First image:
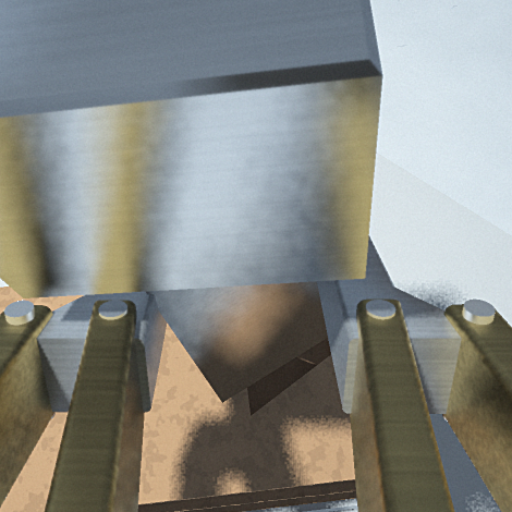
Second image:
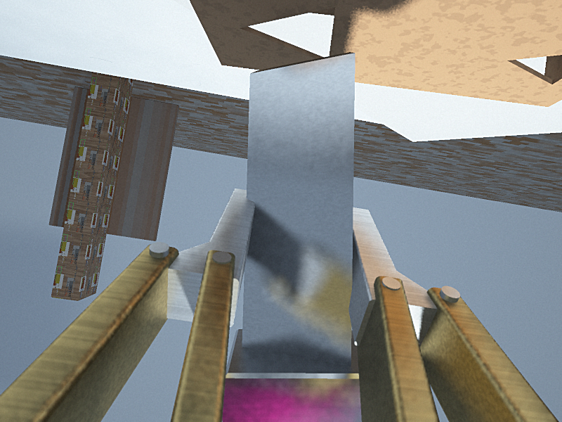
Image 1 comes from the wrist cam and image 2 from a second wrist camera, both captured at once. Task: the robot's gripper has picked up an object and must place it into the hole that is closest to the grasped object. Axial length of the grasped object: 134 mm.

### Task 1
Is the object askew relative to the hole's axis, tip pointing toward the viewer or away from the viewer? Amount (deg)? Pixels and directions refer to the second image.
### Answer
away, 1°
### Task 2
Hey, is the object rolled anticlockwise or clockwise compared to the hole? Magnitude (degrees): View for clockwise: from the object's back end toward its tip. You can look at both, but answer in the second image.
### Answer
clockwise, 7°
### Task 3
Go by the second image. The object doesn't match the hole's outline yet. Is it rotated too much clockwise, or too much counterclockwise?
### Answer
It's rotated too much clockwise.
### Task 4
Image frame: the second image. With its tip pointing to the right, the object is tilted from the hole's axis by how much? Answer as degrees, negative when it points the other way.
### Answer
-8
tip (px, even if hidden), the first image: (259,339)
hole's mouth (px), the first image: (277,351)
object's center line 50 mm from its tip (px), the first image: (233,266)
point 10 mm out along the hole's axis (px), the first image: (278,340)
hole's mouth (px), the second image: (300,35)
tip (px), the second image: (311,73)
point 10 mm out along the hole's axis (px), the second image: (295,63)
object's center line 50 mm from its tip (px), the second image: (308,217)
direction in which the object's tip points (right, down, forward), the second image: [0.02, -1.00, 0.06]
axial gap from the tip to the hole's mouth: 12.7 mm
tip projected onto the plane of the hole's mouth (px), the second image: (317,37)
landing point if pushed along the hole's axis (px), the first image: (258,353)
